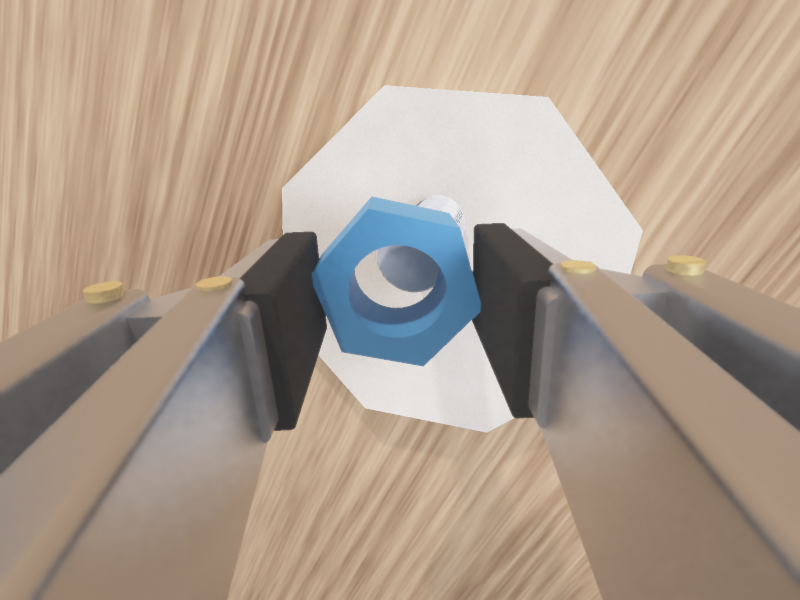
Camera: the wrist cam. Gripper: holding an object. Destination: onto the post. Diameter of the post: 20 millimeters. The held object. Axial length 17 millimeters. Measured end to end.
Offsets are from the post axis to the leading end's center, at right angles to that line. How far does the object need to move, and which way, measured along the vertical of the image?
2.0 mm toward the top
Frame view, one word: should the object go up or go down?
up
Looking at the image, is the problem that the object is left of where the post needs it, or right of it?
It's left of it.
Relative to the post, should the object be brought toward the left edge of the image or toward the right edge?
It should be brought toward the right edge.
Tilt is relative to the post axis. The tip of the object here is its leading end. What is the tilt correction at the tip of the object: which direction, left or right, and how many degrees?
Right, 14°
